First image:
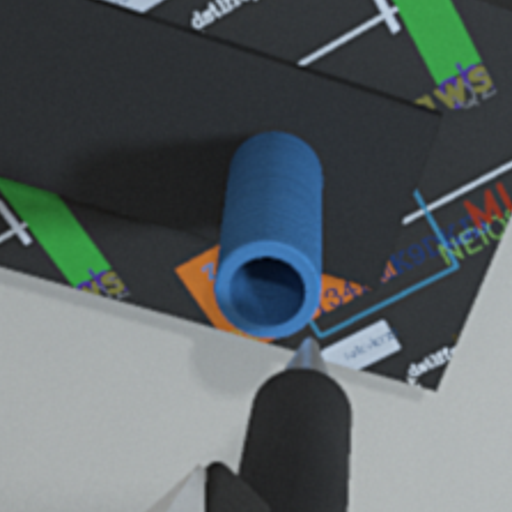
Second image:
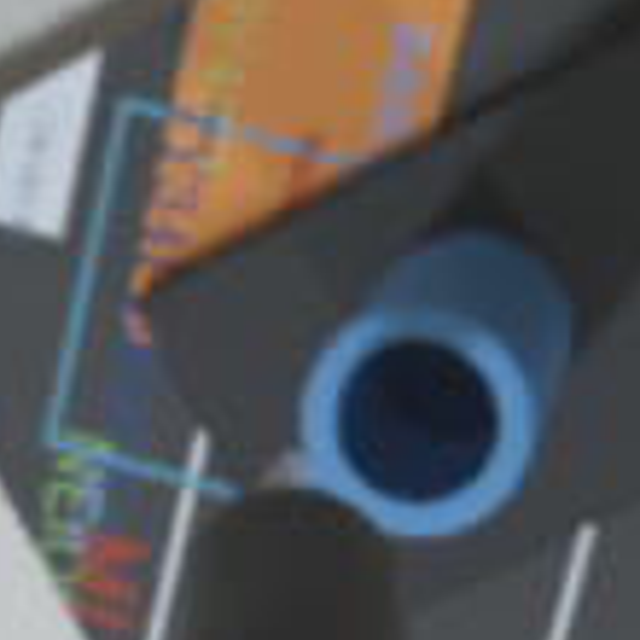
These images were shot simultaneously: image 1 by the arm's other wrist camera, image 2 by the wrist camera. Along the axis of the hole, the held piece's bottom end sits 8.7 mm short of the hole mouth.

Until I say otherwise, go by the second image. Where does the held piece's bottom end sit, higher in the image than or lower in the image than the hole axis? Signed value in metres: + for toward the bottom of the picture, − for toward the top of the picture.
+0.0018

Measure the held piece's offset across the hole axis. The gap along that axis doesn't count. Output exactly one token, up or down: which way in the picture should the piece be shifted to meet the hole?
up

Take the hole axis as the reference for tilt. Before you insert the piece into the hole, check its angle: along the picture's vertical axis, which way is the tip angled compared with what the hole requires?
Up

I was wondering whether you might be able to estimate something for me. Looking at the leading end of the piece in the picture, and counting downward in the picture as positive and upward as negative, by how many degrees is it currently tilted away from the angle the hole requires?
-5.4°

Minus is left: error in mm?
-7.9 mm

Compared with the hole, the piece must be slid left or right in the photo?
Right
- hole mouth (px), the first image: (267, 292)
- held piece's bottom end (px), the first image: (310, 344)
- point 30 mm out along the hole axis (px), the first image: (259, 393)
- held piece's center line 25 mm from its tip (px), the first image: (302, 407)
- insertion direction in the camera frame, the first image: [-0.02, -0.62, 0.78]
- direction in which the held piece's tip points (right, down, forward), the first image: [0.01, -0.48, 0.87]
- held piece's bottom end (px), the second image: (290, 467)
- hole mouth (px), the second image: (416, 422)
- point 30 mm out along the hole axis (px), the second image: (366, 504)
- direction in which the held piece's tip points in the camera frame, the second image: [0.00, -0.38, 0.93]
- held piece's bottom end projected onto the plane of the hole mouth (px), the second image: (308, 444)
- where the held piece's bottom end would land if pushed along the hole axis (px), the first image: (310, 317)

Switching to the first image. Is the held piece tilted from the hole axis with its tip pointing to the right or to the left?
right

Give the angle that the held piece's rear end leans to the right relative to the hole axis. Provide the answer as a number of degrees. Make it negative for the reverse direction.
-2.4

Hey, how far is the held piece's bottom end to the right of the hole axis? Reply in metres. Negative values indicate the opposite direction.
+0.0070

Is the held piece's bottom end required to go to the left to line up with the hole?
yes
